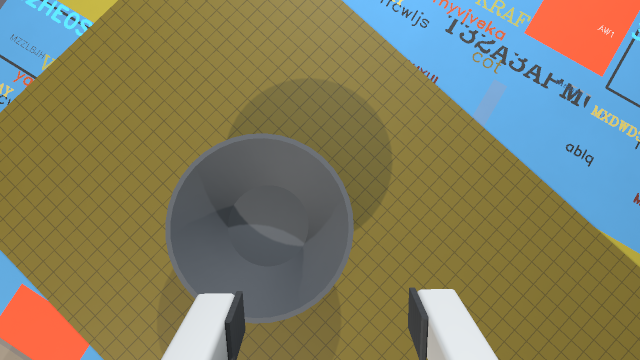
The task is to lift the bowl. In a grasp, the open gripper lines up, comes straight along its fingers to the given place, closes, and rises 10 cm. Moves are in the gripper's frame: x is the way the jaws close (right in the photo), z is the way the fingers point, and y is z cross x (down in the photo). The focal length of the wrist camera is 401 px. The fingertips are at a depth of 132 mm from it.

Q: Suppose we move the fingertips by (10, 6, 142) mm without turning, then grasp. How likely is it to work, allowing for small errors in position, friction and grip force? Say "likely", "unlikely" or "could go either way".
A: unlikely

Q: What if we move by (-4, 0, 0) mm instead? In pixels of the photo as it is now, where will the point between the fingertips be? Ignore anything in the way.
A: (314, 309)

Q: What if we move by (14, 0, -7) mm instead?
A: (370, 322)
